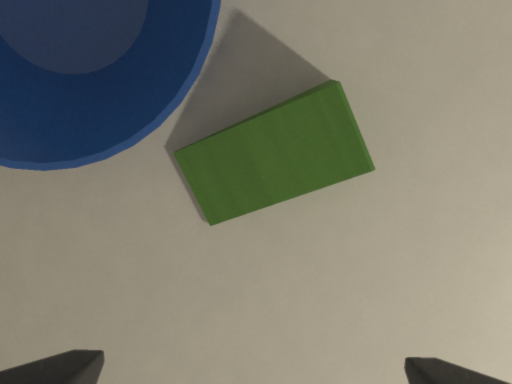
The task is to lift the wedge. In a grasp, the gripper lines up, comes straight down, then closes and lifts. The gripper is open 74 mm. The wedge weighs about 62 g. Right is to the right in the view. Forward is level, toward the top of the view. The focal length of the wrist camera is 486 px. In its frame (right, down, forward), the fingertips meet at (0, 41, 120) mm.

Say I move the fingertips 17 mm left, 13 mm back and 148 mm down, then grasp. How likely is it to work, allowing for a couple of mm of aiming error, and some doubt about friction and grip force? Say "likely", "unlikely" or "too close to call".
unlikely

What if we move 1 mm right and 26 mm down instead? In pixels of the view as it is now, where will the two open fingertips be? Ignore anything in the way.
(134, 304) and (383, 309)
